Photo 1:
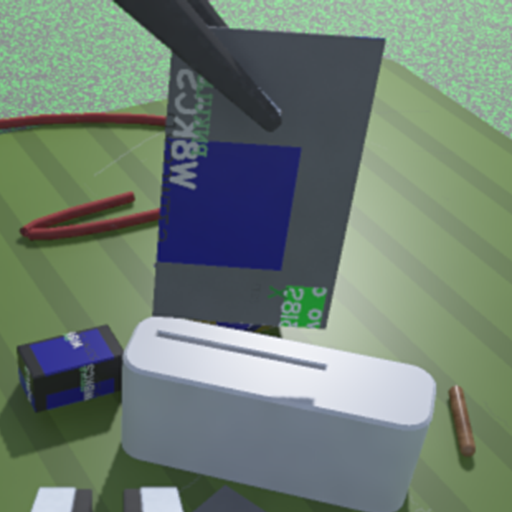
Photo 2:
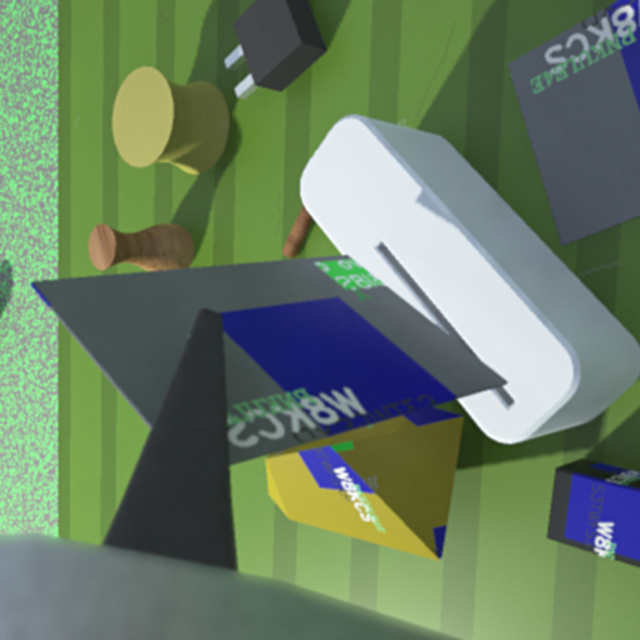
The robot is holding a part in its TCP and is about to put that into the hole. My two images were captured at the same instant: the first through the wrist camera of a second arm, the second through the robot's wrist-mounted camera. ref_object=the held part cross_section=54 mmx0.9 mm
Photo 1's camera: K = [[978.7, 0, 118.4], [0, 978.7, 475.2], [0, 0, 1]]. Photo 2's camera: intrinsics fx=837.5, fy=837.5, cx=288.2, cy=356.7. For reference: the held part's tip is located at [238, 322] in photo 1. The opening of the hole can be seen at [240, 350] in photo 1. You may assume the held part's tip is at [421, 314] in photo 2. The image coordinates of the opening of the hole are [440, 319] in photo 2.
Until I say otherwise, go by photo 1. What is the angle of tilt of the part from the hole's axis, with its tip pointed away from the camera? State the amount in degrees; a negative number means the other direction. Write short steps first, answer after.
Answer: If it were straight, the part would be seen about 52° from end-on
It's seen about 59° from end-on
Its back end leans 59 - 52 = 7° away from the camera, so its tip points towards the camera
Final answer: -7
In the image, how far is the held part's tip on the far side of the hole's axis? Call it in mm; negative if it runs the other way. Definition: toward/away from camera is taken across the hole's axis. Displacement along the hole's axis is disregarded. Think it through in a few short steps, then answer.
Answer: Photo 1: tip at [238, 322], hole at [240, 350]
Photo 2: tip at [421, 314], hole at [440, 319]
Let g be the gap along the axis, d the offset away from photo 1's camera, and s the offset to the right in photo 1
s ≈ -1.5 mm
In photo 1 it looks 8.3 mm out along the axis: 0.77 g + 0.63 d = 8.3
In photo 2 it looks -1.3 mm across the axis (down is positive): 0.76 d - 0.65 s = -1.3
Solving: g = 13.2 mm, d = -3.0 mm
Final answer: -3.0
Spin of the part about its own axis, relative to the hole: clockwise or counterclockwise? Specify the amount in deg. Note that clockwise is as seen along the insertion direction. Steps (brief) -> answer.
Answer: Across its tip, its midline runs from [156, 316] to [321, 328]
Matched to the hole, that would run from [159, 307] to [320, 338]
So it's rolled about 13° counterclockwise
Final answer: counterclockwise, 13°
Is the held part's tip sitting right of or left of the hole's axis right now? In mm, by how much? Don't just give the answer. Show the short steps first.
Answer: Tip at [238, 322], hole at [240, 350]
Gap along the axis ≈ 13.2 mm
Pushed straight in, it lands at [234, 355]
Its miss has a component of 4.7 px left
Scale that way ≈ 3.13 px/mm
Offset = 4.7 / 3.13 = 1.5 mm
Final answer: left, 1.5 mm
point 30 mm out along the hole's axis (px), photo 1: [250, 272]
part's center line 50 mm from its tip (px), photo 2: [263, 341]
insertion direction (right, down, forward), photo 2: [0.67, -0.06, 0.74]
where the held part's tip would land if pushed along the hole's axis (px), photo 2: [451, 313]
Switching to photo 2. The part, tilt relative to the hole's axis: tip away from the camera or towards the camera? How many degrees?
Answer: towards, 5°
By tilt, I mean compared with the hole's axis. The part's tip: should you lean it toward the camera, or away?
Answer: away
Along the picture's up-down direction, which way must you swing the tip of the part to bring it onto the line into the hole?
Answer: Downward
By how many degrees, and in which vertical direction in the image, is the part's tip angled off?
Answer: 5° up
